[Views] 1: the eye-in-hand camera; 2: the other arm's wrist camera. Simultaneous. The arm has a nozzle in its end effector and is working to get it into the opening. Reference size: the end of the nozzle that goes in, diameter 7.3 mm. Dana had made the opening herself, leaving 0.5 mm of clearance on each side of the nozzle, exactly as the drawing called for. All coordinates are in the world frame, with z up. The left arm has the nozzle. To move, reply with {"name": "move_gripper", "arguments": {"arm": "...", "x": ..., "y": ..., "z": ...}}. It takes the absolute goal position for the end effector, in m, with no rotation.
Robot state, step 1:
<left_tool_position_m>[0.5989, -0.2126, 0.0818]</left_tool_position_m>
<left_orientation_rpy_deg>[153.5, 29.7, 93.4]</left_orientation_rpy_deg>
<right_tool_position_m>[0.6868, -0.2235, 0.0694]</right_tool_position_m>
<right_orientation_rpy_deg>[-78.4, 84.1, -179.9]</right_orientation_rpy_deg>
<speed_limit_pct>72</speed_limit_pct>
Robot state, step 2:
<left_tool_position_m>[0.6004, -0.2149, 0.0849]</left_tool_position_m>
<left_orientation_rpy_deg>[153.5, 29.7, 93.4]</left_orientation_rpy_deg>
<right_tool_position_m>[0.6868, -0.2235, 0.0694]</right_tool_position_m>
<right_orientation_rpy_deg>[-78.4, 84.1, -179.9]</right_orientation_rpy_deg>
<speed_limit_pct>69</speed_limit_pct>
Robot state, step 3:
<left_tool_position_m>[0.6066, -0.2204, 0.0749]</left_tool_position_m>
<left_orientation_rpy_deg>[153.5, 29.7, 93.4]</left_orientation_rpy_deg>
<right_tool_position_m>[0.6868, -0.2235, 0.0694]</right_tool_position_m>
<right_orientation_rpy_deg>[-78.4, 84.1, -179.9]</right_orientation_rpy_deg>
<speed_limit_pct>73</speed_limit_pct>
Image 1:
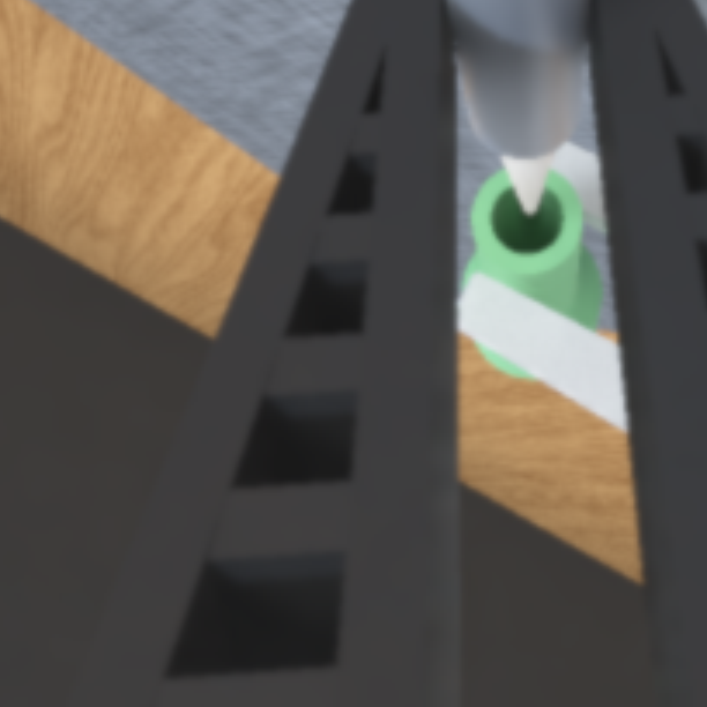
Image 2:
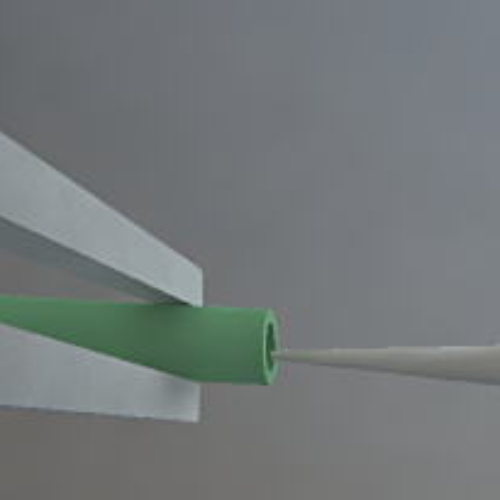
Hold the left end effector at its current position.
{"name": "move_gripper", "arguments": {"arm": "left", "x": 0.6066, "y": -0.2204, "z": 0.0749}}
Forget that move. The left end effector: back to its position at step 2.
{"name": "move_gripper", "arguments": {"arm": "left", "x": 0.6004, "y": -0.2149, "z": 0.0849}}
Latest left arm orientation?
[153.5, 29.7, 93.4]
